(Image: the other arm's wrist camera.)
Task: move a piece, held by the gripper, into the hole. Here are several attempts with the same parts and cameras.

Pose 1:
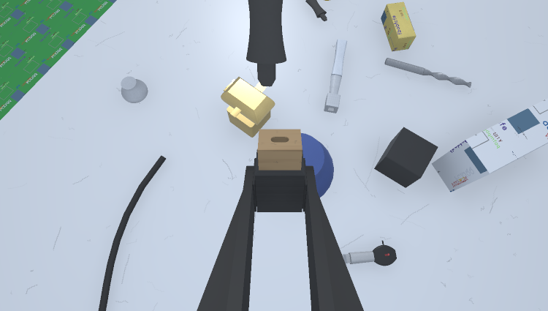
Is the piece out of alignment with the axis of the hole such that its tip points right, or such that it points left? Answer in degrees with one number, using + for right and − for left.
-1
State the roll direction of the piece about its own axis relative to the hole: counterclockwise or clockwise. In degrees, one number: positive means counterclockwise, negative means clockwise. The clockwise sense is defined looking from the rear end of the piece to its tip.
-4
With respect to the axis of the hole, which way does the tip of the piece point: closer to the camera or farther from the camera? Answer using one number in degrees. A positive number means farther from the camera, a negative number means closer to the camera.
0
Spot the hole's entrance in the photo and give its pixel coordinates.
[279, 139]
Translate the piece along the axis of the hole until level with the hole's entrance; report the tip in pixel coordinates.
[268, 139]

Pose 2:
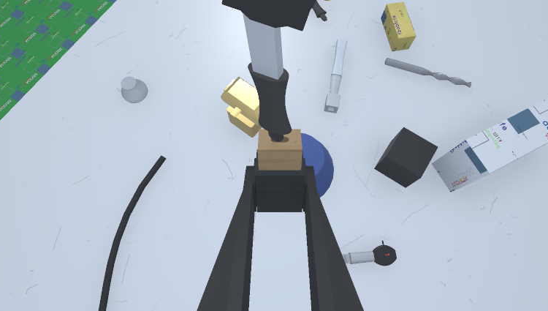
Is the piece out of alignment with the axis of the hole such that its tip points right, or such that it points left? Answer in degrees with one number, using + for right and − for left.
4
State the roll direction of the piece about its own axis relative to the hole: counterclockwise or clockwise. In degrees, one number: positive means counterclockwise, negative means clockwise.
-29
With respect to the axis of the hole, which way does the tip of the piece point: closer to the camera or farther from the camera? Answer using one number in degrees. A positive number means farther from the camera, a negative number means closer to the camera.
19
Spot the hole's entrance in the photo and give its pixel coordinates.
[279, 139]
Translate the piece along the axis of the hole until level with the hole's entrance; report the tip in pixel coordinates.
[276, 142]

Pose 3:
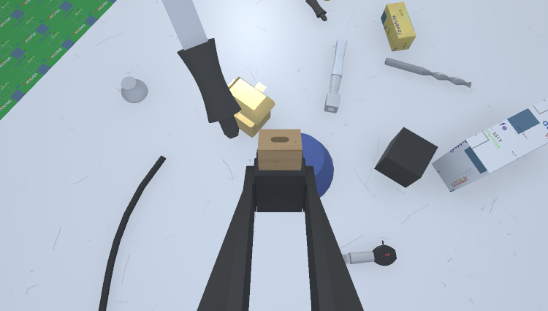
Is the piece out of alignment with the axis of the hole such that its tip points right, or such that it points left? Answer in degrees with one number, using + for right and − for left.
16
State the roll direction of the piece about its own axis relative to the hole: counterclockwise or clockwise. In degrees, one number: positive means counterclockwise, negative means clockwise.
20
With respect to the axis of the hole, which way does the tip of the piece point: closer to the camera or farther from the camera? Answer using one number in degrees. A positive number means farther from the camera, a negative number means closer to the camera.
-11
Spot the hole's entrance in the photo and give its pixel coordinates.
[279, 139]
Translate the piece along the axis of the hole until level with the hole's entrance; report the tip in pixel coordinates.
[234, 140]

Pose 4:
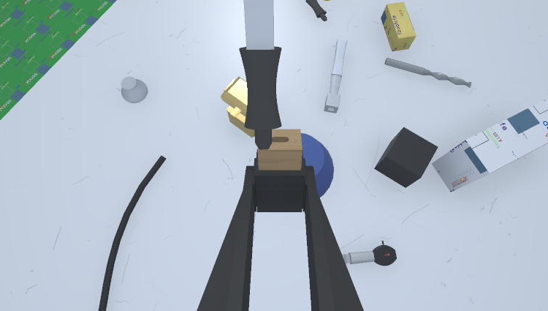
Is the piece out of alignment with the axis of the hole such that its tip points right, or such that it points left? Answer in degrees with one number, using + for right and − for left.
0
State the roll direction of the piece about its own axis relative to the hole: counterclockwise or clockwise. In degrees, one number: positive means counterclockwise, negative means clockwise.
2
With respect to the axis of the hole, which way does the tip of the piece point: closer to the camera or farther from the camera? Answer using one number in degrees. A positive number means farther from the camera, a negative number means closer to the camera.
-10
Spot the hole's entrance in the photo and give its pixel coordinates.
[279, 139]
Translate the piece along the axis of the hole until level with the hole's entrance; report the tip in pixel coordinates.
[264, 153]

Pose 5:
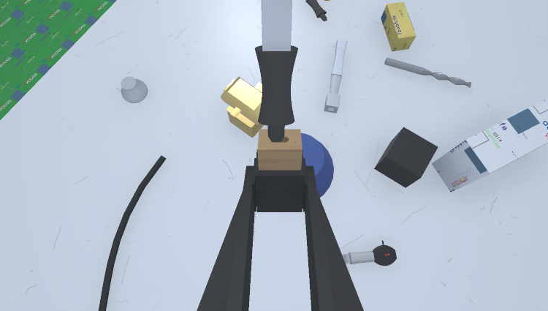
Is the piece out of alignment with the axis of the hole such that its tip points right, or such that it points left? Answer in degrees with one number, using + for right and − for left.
0
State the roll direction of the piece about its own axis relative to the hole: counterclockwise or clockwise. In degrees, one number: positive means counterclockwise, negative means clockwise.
1
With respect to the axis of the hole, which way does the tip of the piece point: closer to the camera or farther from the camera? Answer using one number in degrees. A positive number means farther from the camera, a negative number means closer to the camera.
0
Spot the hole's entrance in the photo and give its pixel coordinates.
[279, 139]
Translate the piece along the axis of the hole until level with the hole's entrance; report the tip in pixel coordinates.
[276, 146]

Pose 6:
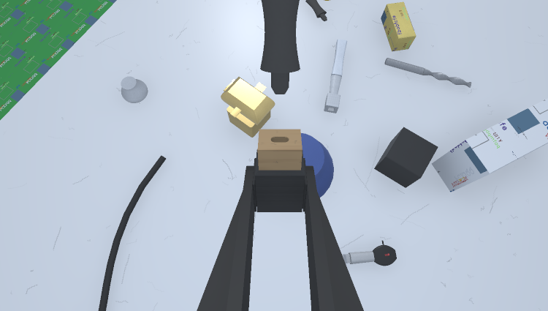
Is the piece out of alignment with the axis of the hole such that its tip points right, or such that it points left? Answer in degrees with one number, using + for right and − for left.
0
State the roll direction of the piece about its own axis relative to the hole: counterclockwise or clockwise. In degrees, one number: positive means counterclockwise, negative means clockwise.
0
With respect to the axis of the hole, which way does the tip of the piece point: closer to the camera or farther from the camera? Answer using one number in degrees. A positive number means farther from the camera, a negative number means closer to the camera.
0
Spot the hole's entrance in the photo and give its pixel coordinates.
[279, 139]
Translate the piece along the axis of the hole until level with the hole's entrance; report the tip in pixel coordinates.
[279, 139]

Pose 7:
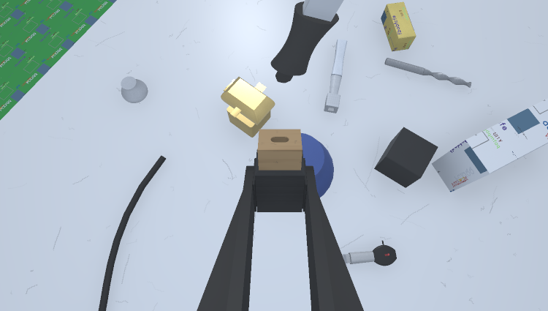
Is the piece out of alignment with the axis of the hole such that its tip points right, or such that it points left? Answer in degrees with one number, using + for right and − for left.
-16
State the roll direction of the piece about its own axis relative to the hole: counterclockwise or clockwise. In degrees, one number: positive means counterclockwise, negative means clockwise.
2
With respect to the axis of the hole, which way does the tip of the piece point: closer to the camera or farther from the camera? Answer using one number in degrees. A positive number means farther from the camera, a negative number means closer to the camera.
30
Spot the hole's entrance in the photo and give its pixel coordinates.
[279, 139]
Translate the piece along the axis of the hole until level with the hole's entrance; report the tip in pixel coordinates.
[281, 123]

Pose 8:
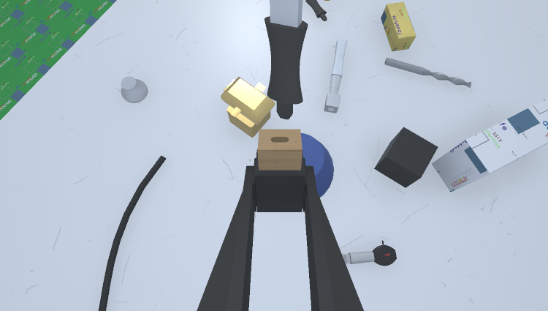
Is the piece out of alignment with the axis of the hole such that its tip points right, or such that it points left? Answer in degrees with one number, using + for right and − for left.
0
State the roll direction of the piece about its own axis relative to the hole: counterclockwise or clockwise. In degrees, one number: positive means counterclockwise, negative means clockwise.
-23
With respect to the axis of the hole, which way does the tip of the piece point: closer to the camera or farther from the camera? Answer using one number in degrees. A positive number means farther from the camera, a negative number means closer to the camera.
7
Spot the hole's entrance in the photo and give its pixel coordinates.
[279, 139]
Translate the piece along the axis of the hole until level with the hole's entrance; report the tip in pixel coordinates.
[284, 140]
